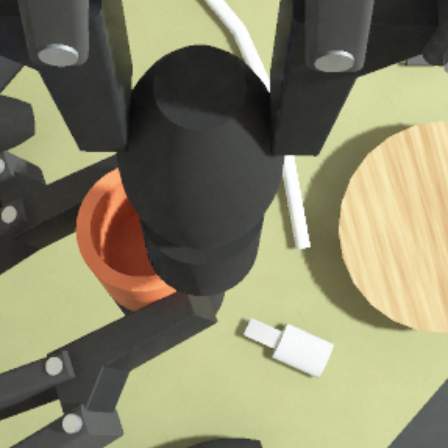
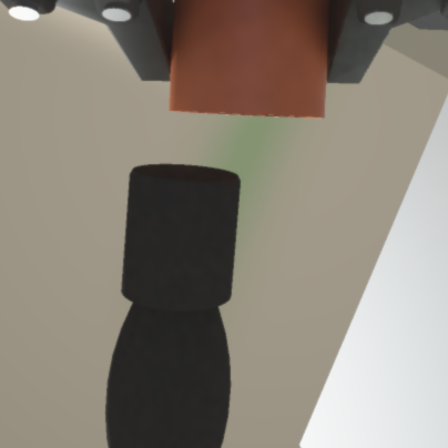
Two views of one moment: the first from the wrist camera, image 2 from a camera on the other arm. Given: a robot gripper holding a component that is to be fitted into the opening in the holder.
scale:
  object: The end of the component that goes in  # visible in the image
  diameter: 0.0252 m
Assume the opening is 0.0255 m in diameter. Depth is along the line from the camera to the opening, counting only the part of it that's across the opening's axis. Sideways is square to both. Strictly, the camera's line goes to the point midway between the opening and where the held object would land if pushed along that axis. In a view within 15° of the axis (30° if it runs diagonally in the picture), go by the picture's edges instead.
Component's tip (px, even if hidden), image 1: (202, 242)
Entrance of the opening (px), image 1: (142, 225)
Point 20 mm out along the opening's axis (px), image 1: (129, 197)
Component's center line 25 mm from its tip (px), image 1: (201, 207)
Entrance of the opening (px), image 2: (246, 114)
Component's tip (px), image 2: (186, 172)
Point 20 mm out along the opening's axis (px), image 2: (242, 210)
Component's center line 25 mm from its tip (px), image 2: (177, 280)
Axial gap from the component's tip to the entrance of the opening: 14 mm
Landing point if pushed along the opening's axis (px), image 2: (188, 112)
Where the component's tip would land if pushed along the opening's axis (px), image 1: (207, 259)
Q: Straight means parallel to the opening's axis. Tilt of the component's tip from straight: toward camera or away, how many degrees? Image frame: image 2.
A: Toward, 5°
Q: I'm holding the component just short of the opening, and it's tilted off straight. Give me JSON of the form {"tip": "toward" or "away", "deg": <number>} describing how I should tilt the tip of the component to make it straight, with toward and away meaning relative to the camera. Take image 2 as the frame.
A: {"tip": "away", "deg": 5}
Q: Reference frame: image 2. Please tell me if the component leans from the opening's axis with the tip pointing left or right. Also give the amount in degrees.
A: 2° right
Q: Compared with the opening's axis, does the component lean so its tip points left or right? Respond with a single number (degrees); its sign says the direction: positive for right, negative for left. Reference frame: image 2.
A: 2
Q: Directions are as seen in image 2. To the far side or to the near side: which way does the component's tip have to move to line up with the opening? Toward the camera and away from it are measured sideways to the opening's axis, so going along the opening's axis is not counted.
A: Near side
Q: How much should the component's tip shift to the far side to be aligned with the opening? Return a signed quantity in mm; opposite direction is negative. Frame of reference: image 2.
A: -13
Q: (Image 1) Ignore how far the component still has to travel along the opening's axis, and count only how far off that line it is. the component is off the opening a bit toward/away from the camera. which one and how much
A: toward, 14 mm
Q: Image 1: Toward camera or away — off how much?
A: 14 mm toward the camera.
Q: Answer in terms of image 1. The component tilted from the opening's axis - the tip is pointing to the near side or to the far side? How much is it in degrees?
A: 2° to the far side
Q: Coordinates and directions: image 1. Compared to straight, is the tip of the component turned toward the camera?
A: No
